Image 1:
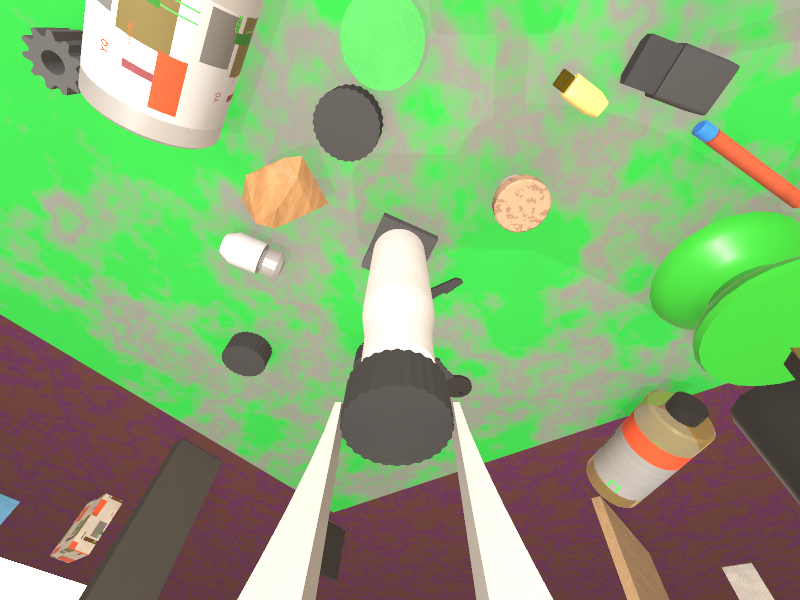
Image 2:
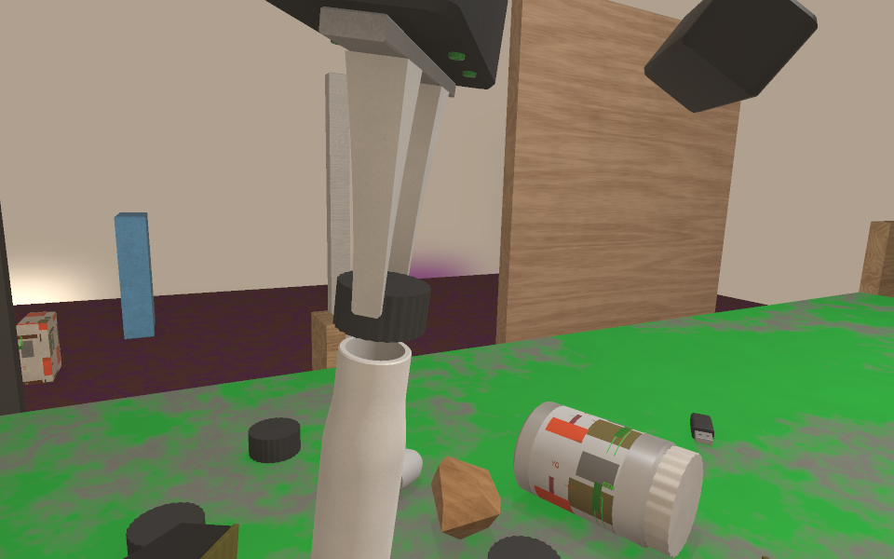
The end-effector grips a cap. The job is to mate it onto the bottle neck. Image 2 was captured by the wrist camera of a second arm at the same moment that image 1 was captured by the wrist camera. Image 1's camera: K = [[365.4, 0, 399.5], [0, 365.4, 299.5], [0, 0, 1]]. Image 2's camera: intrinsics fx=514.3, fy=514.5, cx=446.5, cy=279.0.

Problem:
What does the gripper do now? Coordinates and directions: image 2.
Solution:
It's lined up and straight, so push it straight on.

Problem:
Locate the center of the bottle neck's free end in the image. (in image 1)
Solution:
x=398, y=372

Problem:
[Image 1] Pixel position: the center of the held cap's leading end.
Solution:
x=397, y=389

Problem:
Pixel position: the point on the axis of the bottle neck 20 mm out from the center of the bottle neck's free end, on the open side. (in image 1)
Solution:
x=397, y=413

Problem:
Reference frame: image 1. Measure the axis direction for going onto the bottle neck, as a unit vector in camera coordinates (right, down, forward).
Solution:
[0.00, -0.48, 0.88]

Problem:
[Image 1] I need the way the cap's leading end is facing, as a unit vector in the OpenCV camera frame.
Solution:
[0.00, -0.48, 0.88]

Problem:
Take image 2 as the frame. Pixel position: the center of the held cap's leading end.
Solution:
x=379, y=324

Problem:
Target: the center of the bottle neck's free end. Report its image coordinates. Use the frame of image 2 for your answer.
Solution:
x=375, y=348

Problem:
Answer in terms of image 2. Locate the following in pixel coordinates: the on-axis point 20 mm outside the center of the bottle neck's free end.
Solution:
x=381, y=299

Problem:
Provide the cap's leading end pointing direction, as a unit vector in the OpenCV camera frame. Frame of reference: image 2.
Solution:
[-0.14, 0.96, 0.25]

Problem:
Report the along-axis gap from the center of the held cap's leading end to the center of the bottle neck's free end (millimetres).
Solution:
9.6

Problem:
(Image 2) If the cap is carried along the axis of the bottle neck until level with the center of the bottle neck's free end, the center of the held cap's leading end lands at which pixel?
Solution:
x=376, y=348

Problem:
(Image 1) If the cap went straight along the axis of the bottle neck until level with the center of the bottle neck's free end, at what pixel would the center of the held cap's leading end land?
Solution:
x=397, y=371
